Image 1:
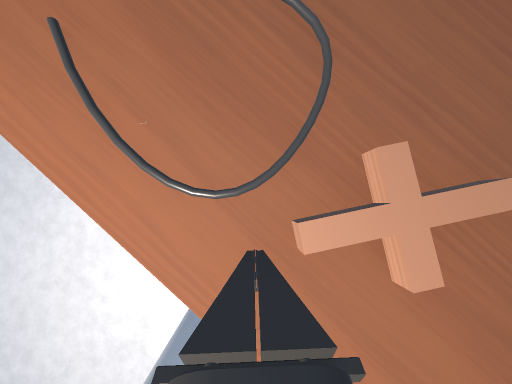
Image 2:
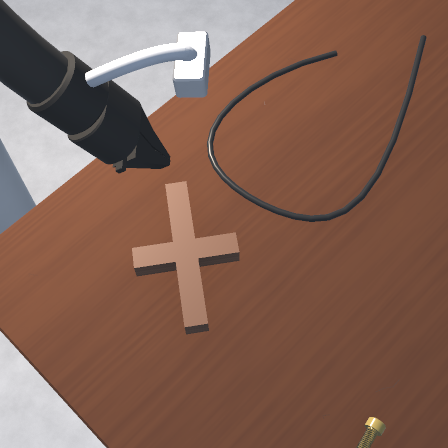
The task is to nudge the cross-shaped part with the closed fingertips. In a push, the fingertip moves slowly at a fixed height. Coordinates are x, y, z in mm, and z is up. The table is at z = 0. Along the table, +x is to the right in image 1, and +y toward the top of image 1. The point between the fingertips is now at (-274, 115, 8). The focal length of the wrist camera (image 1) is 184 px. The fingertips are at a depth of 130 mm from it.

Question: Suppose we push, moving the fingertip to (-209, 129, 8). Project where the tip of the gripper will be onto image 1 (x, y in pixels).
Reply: (346, 234)

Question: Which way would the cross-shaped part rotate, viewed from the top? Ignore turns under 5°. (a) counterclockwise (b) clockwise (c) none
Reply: c
